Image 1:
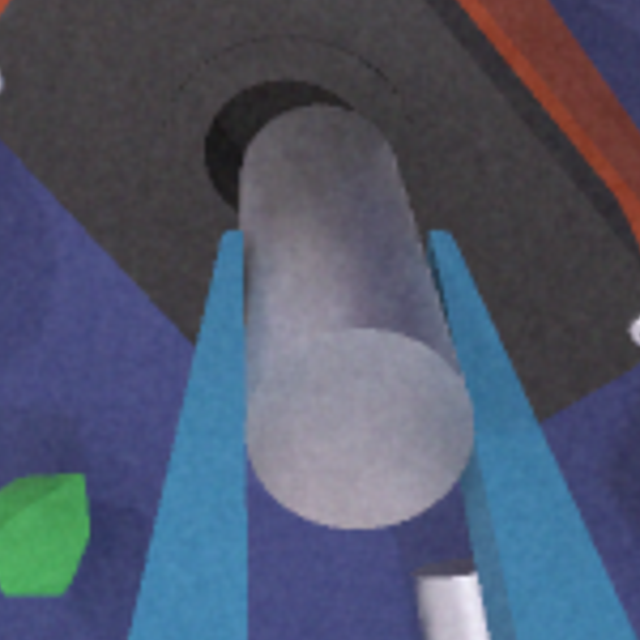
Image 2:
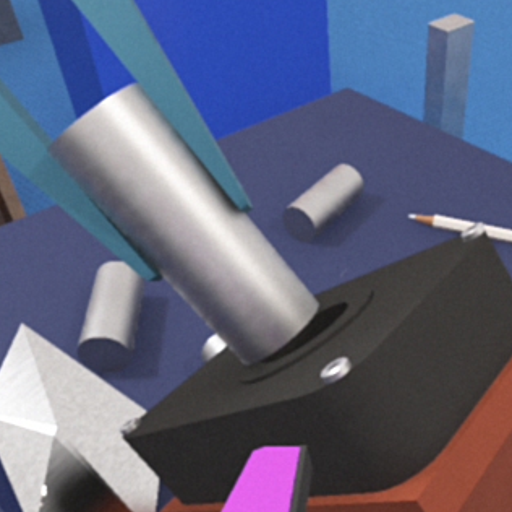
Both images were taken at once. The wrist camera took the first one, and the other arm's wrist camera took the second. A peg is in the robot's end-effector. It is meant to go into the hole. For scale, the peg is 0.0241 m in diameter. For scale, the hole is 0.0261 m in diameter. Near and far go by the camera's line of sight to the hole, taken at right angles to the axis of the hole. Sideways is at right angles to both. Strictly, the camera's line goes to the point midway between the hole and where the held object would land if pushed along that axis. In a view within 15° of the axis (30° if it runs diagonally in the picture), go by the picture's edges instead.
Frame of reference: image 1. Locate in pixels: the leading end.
x=319, y=178
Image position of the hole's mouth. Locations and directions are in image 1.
x=287, y=155
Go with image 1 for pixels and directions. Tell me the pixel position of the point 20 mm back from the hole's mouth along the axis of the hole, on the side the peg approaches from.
x=282, y=225
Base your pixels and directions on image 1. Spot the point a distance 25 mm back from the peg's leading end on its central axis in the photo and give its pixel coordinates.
x=332, y=260
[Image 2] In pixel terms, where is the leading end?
x=280, y=331
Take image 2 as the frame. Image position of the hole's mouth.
x=304, y=332
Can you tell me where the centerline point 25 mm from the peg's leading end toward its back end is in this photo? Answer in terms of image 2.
x=210, y=251
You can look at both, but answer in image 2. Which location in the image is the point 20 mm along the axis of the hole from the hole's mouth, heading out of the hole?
x=256, y=264
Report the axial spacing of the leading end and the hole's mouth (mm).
3
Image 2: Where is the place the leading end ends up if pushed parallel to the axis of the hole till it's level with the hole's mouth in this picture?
x=287, y=341
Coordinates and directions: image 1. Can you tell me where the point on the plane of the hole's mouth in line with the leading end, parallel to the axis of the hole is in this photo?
x=319, y=168
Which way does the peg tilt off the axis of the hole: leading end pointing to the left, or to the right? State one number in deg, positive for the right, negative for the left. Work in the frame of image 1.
-4
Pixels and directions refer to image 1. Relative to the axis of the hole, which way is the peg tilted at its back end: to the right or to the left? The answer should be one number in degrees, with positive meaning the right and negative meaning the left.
4
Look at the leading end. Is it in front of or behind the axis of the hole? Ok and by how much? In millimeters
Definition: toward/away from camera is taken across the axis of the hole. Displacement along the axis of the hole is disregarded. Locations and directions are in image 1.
2 mm behind
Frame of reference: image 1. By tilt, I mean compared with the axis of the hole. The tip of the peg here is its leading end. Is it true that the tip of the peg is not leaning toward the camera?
Yes
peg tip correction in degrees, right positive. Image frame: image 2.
-5
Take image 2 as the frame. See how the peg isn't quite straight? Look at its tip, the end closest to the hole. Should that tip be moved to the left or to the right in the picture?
Left
